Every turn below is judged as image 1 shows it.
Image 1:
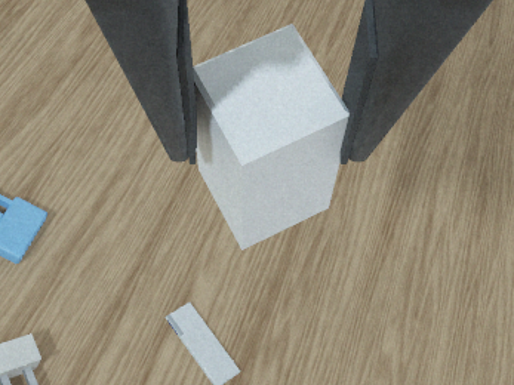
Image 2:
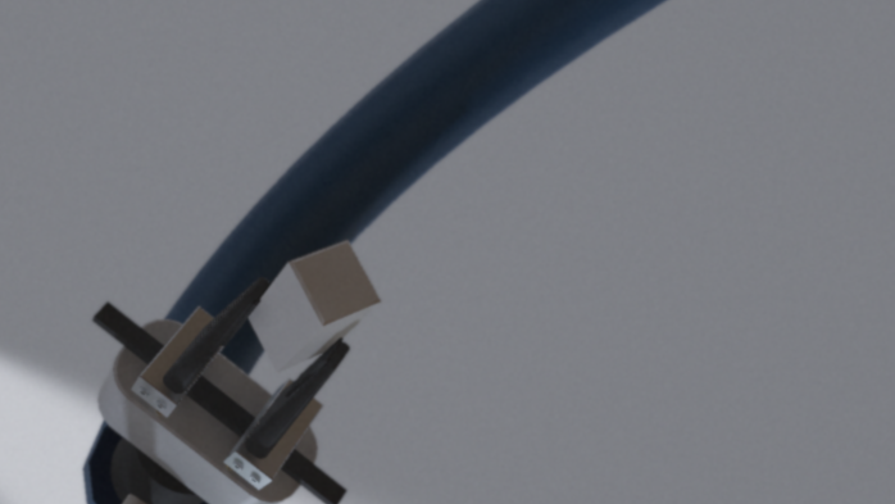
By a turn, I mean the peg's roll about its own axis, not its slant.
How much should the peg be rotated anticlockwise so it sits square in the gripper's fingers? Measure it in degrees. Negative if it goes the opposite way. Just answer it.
-27
